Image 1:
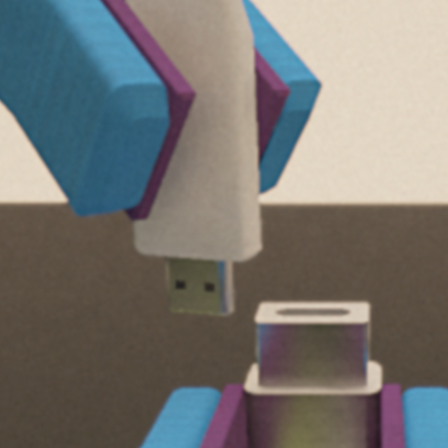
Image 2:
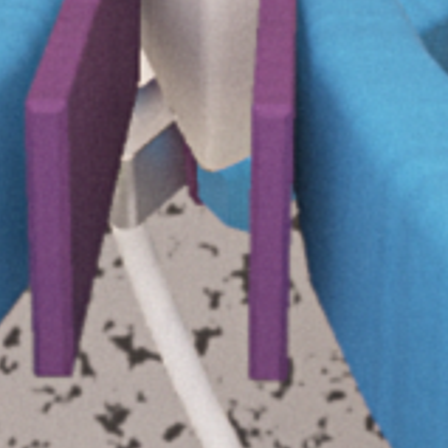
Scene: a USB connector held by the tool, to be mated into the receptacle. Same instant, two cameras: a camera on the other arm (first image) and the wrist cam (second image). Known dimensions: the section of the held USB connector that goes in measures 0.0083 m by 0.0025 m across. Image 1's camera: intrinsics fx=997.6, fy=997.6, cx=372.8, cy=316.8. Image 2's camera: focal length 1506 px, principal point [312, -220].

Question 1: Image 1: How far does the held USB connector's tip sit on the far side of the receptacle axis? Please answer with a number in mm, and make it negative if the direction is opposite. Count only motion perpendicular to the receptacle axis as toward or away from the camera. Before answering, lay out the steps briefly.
Image 1: tip at [201, 310], receptacle at [313, 312]
Image 2: tip at [196, 131], receptacle at [101, 34]
Let g be the gap along the axis, d the offset away from image 1's camera, and s the offset to the right in image 1
s ≈ -13.0 mm
In image 1 it looks 0.4 mm out along the axis: 0.95 g + 0.3 d + 0.02 s = 0.4
In image 2 it looks 7.4 mm across the axis (right is positive): -0.74 d - 0.67 s = 7.4
Solving: g = 0.1 mm, d = 1.8 mm
=> 1.8
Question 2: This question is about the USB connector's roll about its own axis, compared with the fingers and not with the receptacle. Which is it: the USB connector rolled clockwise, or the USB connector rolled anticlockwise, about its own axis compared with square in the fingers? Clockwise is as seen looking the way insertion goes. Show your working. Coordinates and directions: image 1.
Across its tip, its midline runs from [170, 307] to [233, 313]
Square in the fingers, that would run from [181, 303] to [222, 318]
So it's rolled about 28° anticlockwise
=> anticlockwise
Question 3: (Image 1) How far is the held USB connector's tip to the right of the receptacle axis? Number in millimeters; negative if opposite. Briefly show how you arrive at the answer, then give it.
Tip at [201, 310], receptacle at [313, 312]
Gap along the axis ≈ 0.2 mm
Pushed straight in, it lands at [201, 311]
Its miss has a component of 111.4 px to the left
Scale that way ≈ 8.57 px/mm
Offset = 111.4 / 8.57 = 13.0 mm
=> -13.0
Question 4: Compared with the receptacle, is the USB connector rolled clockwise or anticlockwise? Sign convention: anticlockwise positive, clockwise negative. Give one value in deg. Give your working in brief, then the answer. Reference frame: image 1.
Across its tip, its midline runs from [170, 307] to [233, 313]
Matched to the receptacle, that would run from [166, 310] to [236, 310]
So it's rolled about 17° clockwise
=> -17
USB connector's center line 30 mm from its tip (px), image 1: [186, 46]
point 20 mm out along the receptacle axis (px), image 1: [309, 140]
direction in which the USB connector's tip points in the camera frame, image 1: [0.00, 0.95, 0.31]
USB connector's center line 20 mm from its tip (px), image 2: [197, 12]
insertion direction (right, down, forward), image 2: [-0.06, 0.64, 0.77]
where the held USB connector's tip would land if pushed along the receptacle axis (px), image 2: [196, 132]
